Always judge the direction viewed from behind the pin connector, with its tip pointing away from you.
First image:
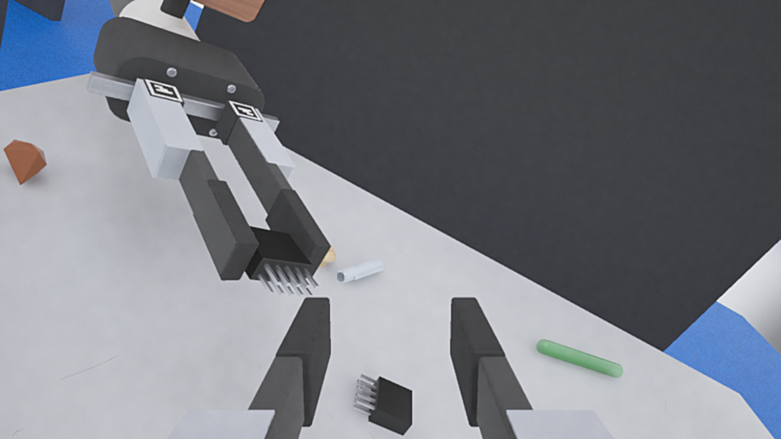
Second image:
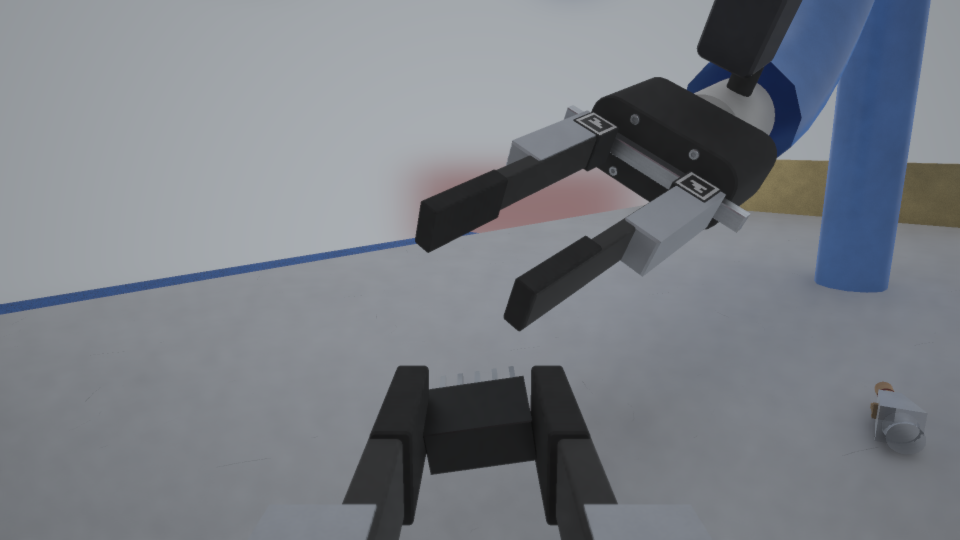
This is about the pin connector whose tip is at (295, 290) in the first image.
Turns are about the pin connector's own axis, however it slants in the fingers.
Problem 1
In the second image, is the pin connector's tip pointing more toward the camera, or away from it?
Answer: Away
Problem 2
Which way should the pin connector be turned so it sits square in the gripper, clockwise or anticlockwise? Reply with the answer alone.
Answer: Clockwise
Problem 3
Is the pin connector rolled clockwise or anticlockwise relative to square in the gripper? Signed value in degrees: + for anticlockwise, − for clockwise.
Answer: +9
